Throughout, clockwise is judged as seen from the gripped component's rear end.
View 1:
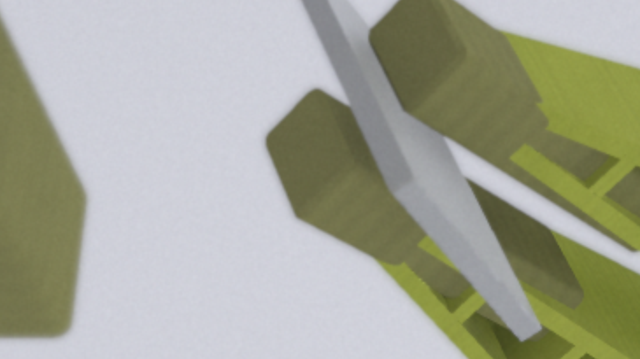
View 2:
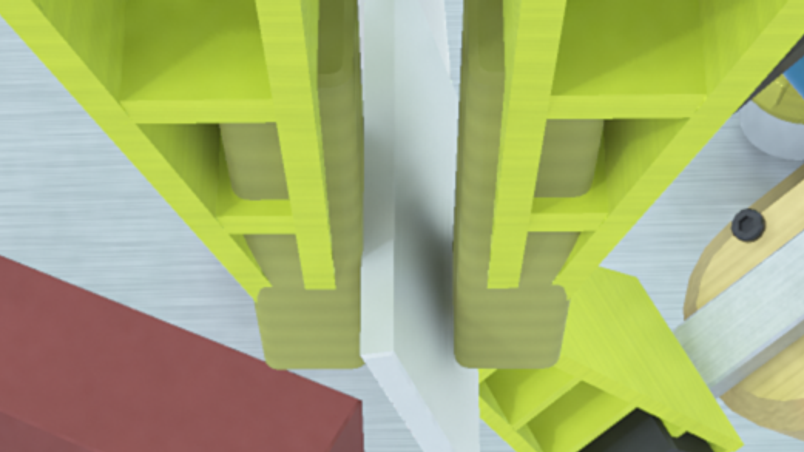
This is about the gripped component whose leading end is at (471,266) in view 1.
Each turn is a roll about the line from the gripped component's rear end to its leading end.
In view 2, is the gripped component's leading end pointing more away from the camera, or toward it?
away

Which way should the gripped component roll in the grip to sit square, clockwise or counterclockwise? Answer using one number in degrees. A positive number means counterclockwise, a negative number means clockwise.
-15

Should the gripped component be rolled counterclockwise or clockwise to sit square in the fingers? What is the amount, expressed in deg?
clockwise, 15°
